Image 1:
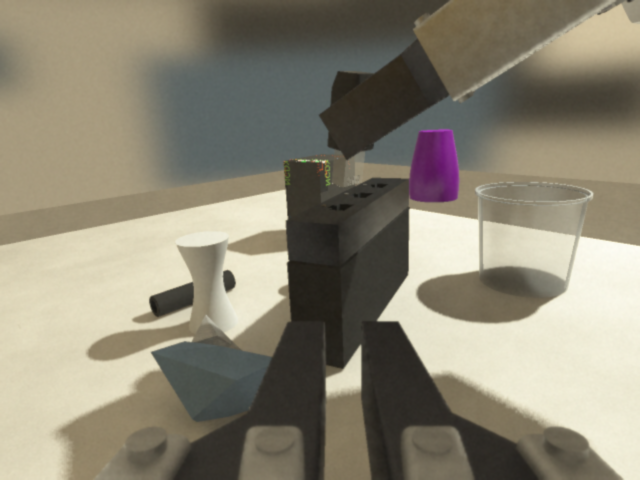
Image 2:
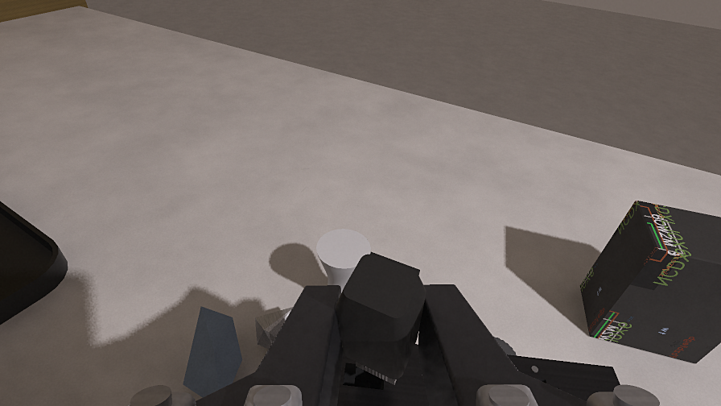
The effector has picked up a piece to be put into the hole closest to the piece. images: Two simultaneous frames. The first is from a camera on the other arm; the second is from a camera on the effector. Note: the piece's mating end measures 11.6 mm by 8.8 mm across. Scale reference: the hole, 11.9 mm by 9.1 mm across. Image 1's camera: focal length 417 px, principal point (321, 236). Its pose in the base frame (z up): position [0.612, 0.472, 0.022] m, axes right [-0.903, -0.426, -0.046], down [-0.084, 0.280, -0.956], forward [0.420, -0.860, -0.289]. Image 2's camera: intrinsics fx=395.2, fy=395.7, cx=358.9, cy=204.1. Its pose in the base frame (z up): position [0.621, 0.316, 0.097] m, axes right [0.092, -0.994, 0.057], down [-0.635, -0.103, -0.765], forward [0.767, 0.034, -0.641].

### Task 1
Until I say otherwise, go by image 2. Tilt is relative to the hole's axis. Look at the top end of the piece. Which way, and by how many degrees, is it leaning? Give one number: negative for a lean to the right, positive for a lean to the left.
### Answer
+3°
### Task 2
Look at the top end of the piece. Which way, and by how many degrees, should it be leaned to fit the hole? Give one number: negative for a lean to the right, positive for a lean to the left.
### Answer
-3°
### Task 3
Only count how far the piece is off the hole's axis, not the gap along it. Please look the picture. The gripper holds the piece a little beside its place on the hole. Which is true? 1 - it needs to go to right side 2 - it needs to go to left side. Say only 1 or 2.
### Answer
2
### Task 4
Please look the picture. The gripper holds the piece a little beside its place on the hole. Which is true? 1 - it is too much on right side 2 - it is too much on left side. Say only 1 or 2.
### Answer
1
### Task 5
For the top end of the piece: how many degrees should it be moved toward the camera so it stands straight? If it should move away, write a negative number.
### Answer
-9°
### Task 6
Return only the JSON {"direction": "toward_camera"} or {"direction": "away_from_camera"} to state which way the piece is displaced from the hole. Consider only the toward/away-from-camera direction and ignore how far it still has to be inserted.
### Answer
{"direction": "toward_camera"}
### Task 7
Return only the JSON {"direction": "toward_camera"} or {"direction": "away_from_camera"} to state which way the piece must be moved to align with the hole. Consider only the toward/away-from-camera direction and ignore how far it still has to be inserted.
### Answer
{"direction": "away_from_camera"}
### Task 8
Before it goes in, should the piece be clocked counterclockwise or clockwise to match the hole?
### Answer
counterclockwise
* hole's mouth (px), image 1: (341, 207)
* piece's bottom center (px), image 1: (346, 183)
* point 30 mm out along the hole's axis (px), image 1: (339, 134)
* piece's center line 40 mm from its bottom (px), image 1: (356, 83)
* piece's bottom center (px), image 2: (379, 364)
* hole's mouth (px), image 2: (364, 376)
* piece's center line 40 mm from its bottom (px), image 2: (381, 294)
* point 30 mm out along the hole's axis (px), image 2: (372, 317)
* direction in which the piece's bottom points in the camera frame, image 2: [0.03, 0.66, 0.75]
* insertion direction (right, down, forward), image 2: [-0.06, 0.77, 0.64]
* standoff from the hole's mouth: 9.4 mm
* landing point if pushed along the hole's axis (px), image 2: (376, 380)
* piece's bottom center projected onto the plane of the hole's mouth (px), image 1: (347, 205)
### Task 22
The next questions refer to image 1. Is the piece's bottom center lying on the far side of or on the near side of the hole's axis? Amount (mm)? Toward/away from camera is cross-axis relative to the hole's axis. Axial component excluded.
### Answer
far side, 3.2 mm
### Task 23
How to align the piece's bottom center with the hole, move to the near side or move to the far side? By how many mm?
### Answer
near side, 3.2 mm
